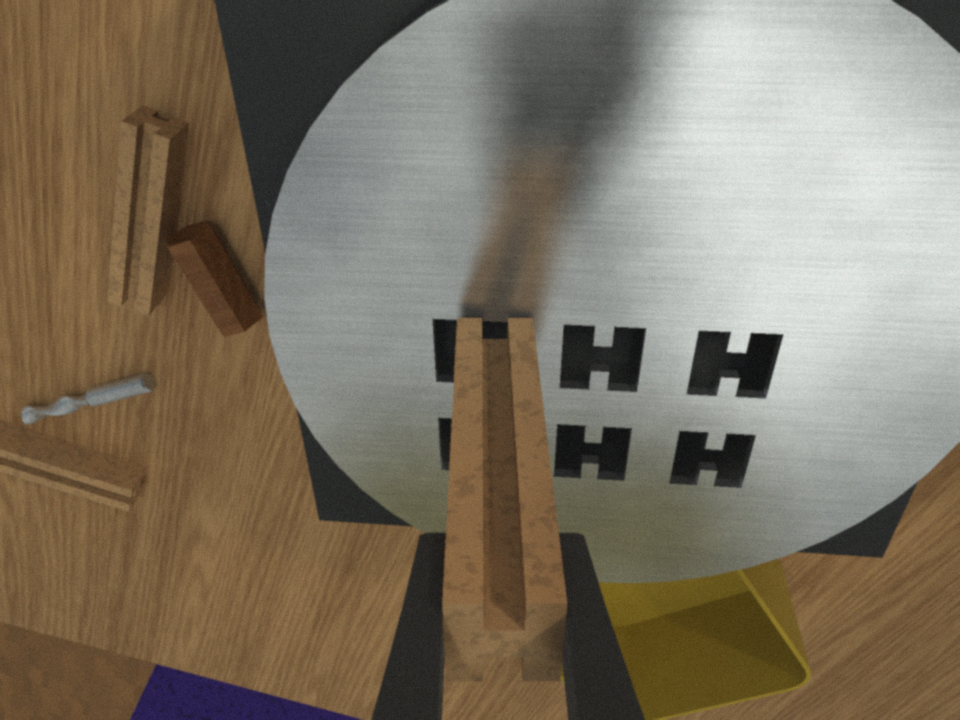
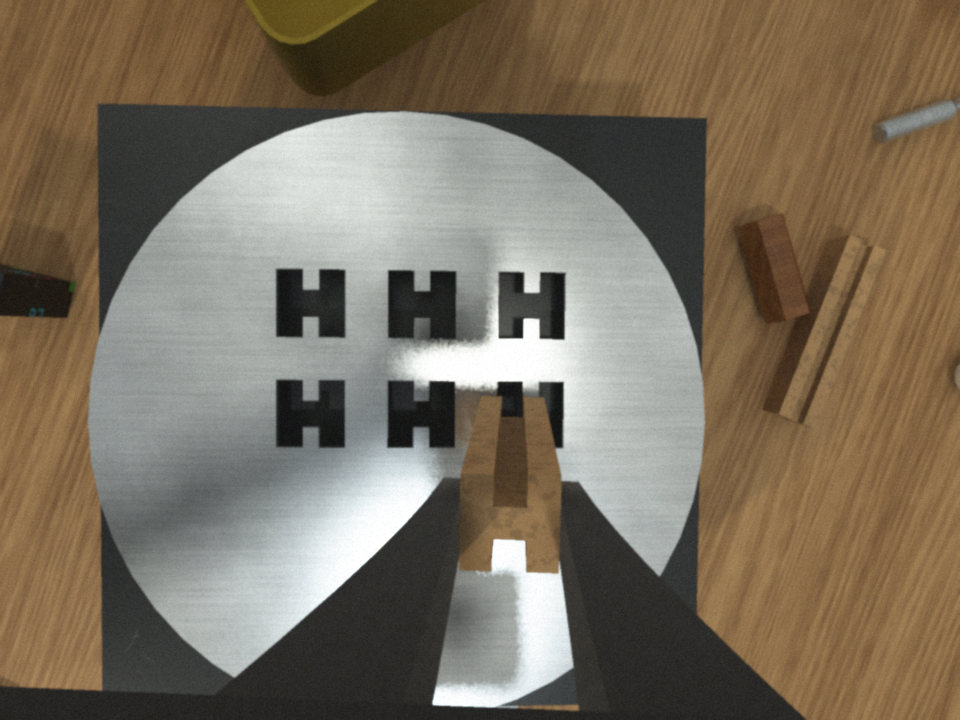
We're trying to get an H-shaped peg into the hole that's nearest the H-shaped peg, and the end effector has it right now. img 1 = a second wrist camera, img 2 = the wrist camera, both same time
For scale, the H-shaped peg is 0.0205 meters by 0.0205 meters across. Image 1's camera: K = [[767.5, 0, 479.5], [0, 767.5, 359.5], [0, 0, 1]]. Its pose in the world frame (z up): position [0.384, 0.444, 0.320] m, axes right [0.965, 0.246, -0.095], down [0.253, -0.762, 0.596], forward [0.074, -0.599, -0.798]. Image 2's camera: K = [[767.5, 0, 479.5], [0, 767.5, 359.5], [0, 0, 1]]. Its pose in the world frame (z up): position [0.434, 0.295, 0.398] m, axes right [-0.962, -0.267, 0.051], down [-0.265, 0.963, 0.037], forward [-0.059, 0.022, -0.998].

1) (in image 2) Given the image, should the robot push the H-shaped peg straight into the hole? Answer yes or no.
No. Swing the H-shaped peg's rear end 6 degrees to the right and 5 degrees toward the top of the picture, pivoting on its tip. Shift the H-shaped peg 6 mm to the right and 4 mm toward the top of the picture. Then push it straight in.
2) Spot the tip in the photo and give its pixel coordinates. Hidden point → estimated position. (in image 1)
(494, 350)
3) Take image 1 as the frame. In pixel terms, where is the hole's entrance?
(473, 353)
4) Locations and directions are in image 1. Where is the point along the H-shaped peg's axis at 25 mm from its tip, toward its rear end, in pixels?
(496, 402)
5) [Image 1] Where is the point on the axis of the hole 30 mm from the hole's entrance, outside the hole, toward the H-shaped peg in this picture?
(461, 422)
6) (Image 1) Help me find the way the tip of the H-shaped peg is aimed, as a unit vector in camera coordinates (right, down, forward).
[0.00, -0.53, 0.85]
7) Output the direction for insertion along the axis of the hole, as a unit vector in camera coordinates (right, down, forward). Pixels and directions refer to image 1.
[0.09, -0.60, 0.80]
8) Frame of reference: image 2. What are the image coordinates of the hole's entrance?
(530, 414)
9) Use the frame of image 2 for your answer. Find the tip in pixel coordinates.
(512, 427)
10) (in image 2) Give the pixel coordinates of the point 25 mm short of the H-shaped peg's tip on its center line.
(511, 444)
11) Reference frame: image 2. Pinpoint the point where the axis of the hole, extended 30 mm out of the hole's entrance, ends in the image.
(542, 425)
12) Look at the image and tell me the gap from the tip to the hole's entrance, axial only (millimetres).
3
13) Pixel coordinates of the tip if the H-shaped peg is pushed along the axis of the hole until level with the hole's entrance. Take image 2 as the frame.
(511, 426)
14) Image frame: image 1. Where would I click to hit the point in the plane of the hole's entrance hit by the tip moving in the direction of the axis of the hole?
(495, 343)
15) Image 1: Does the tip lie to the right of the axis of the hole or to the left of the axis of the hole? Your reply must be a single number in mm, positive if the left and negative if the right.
-6
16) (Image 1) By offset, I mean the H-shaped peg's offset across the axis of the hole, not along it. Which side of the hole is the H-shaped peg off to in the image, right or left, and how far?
Right, 6 mm
